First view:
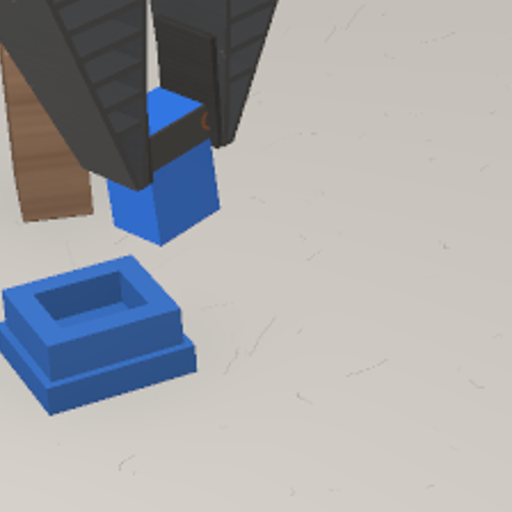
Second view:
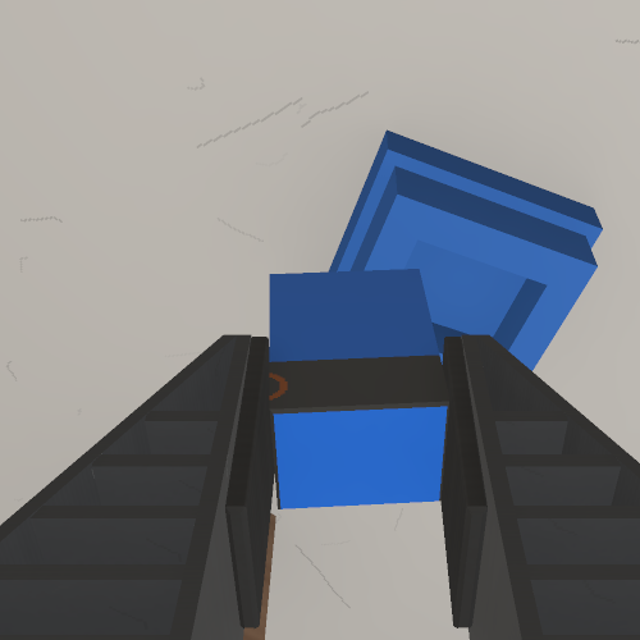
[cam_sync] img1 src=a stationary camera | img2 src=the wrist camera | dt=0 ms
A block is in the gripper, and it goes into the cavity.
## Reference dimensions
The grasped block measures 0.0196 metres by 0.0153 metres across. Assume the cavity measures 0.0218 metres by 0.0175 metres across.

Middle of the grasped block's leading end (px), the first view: [167, 218]
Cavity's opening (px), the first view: [90, 299]
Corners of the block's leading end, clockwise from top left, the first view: [114, 227], [173, 190], [220, 210], [161, 247]
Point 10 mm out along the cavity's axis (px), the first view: [87, 262]
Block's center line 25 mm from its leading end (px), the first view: [153, 125]
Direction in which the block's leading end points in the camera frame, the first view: [0.04, 0.81, 0.58]
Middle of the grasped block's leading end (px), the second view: [345, 318]
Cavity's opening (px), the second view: [459, 309]
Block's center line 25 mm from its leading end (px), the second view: [358, 439]
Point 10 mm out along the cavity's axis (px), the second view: [465, 345]
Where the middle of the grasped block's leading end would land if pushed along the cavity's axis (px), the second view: [346, 257]
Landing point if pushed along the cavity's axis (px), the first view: [172, 281]

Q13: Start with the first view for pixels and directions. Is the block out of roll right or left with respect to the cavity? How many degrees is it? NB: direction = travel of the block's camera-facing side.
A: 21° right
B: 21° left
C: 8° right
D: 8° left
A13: A

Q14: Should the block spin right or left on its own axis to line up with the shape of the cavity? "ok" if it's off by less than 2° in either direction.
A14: Left

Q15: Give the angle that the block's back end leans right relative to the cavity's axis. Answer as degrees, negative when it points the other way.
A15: -4

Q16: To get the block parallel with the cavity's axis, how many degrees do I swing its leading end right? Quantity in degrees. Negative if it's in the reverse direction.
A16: -4

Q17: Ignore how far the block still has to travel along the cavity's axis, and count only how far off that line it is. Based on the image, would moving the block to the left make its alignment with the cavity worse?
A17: No

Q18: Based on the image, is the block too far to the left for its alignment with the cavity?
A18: No

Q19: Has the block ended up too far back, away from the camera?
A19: Yes

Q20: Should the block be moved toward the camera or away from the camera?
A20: toward the camera

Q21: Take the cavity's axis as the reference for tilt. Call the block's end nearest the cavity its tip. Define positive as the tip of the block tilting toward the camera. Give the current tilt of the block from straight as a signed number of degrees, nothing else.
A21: -2

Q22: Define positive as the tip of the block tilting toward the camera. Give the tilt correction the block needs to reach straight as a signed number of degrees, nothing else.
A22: 2
